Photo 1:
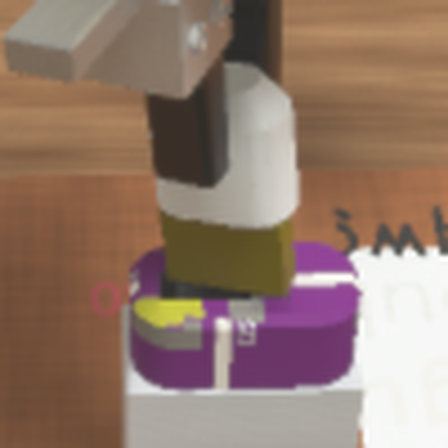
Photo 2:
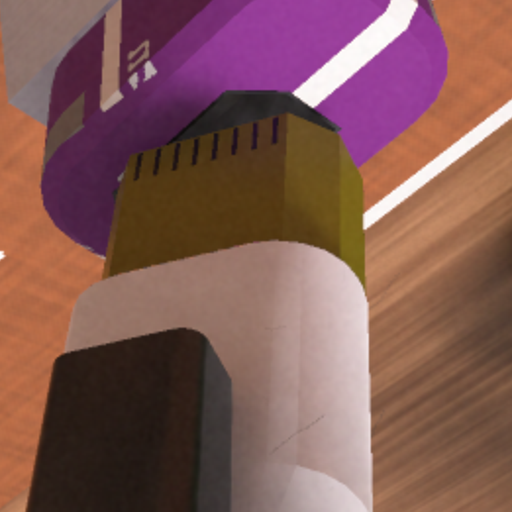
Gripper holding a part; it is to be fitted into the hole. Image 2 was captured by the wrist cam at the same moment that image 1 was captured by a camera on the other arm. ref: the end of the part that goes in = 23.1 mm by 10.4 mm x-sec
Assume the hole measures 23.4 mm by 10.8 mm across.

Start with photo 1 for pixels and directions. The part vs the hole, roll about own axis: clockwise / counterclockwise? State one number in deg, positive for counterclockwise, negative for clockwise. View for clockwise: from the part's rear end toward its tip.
-24
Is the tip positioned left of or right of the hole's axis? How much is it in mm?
2.4 mm right
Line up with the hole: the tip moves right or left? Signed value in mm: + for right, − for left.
-2.4
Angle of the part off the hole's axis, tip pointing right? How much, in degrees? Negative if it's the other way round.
7
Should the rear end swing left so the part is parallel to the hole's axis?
No
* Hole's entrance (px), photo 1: [222, 279]
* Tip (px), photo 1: [235, 272]
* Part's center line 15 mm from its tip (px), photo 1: [228, 208]
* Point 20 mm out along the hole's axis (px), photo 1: [226, 195]
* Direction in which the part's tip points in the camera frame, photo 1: [0.16, 0.76, 0.63]
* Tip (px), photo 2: [229, 169]
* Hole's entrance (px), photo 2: [212, 172]
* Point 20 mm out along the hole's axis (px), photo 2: [220, 329]
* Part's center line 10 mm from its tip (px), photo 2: [222, 249]
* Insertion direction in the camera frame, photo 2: [-0.01, -0.56, 0.83]
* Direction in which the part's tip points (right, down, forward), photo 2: [0.10, -0.62, 0.78]
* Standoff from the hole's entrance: 1.7 mm
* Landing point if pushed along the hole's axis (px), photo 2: [228, 158]
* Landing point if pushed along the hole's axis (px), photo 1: [235, 279]
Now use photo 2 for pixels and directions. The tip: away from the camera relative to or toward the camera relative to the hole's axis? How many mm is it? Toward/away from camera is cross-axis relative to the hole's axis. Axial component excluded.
1.7 mm toward
